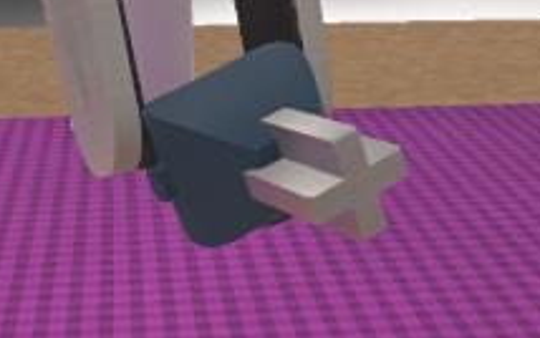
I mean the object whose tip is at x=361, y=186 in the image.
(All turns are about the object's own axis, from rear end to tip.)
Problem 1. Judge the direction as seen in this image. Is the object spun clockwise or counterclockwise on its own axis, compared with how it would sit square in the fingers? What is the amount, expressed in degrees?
counterclockwise, 16°
